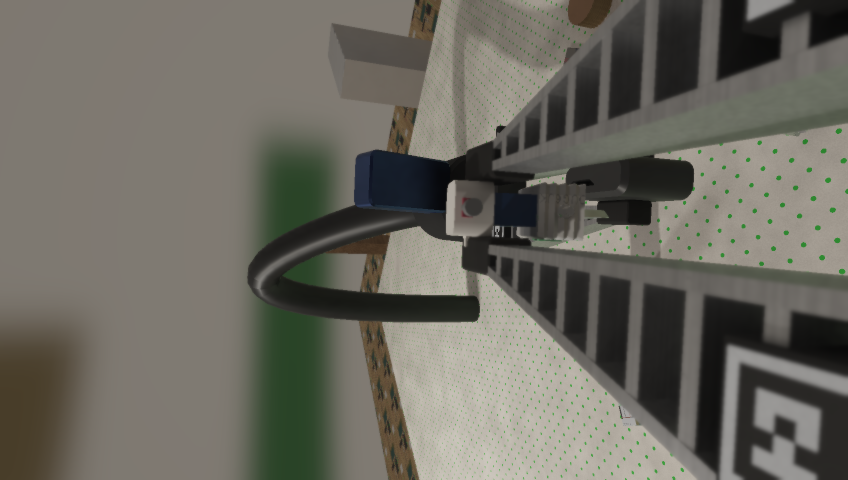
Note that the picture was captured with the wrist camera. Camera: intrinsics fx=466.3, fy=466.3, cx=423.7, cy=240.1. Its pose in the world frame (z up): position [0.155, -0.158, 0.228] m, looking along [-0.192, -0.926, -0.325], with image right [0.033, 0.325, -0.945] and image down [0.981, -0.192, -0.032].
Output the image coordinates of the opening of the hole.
x=580, y=183
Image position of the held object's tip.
x=596, y=214
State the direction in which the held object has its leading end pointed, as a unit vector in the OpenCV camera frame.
[1.00, 0.04, 0.07]
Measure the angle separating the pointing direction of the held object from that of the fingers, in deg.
103
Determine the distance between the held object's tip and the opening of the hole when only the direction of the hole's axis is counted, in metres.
0.0306
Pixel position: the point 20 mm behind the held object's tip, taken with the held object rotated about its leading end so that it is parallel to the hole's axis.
x=539, y=211
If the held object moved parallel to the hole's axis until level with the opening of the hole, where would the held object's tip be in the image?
x=675, y=218
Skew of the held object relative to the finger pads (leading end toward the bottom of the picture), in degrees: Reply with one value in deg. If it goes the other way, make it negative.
0
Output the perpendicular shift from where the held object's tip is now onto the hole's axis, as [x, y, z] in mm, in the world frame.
[-28.8, -50.5, -3.6]
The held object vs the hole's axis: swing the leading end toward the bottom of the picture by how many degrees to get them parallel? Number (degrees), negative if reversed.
1
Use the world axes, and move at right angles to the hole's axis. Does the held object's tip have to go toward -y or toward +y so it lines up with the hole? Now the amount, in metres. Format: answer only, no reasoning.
0.0505 m -y
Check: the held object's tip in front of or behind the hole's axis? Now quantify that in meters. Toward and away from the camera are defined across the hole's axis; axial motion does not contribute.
0.0572 m in front
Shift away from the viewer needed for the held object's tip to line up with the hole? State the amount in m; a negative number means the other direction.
0.0572
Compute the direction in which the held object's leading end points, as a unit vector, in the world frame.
[0.06, 0.26, -0.97]
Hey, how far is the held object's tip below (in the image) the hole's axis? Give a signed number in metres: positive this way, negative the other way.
0.0112
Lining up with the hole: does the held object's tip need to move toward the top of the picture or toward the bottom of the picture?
Up
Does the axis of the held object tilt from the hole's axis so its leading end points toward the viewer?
Yes
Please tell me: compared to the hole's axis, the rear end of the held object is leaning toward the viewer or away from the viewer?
Away
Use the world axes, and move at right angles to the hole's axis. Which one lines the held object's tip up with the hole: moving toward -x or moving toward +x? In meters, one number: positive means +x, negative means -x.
-0.0288
